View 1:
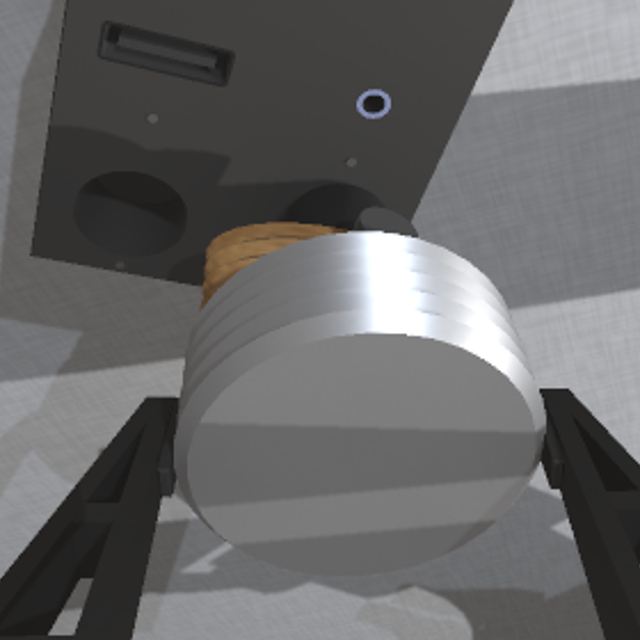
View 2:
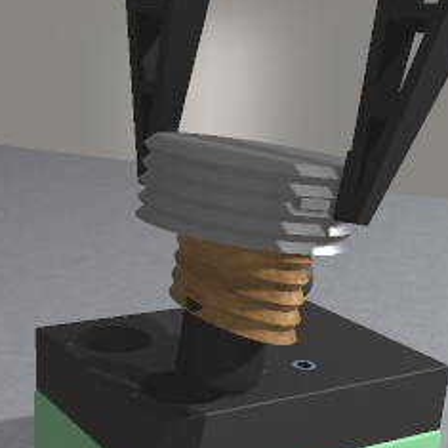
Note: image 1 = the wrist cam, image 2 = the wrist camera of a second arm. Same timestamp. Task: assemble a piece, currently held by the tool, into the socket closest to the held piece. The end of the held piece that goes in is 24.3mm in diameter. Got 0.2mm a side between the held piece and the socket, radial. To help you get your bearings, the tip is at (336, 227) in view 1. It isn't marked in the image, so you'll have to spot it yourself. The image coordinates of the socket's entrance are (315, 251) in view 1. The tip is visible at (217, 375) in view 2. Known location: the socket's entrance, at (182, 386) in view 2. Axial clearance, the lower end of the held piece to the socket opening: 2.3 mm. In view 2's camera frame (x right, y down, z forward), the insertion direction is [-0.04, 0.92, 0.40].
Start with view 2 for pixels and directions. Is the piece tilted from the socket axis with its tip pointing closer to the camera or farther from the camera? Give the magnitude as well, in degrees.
4° closer
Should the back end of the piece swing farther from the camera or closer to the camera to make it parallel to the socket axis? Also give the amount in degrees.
4° closer
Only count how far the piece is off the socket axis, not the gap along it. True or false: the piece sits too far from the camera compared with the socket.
True
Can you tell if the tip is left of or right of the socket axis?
Right
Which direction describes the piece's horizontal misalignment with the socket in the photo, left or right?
Right
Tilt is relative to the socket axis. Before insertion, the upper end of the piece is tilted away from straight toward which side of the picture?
Right
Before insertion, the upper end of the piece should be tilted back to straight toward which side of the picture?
Left
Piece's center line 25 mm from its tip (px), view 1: (345, 303)
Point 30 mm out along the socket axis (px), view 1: (318, 358)
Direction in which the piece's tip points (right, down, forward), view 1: [-0.08, -0.46, 0.89]
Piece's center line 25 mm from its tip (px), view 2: (232, 288)
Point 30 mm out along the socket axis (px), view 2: (189, 282)
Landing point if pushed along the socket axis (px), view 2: (217, 383)
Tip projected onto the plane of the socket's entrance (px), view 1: (336, 220)
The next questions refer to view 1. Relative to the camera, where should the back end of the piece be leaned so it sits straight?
Away from the camera
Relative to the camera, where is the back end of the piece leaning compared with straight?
Toward the camera
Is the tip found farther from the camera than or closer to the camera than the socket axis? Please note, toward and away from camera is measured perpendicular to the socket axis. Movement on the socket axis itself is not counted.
Closer
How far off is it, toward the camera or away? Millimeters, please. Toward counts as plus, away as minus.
+9.0 mm
